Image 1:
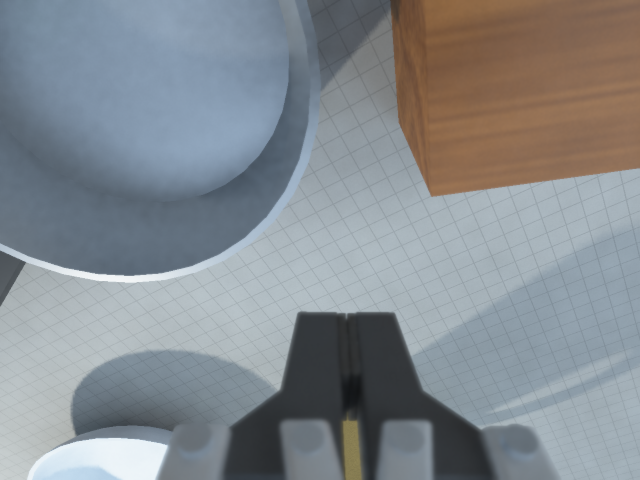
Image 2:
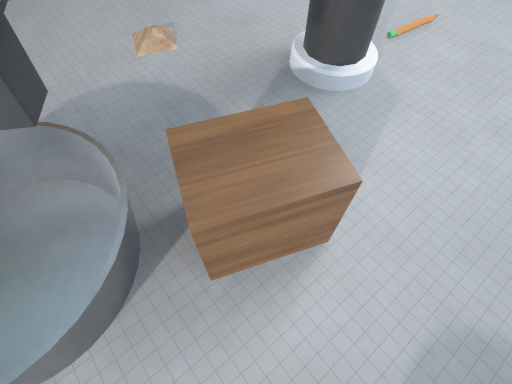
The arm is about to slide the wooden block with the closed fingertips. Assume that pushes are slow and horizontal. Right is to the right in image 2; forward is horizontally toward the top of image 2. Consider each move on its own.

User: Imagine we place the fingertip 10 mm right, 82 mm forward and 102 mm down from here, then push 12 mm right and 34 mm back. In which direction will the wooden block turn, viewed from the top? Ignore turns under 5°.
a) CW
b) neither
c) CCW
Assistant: c

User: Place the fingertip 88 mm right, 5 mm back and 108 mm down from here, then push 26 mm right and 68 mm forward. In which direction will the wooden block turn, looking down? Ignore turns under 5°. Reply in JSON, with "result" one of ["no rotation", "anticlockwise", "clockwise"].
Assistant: {"result": "anticlockwise"}
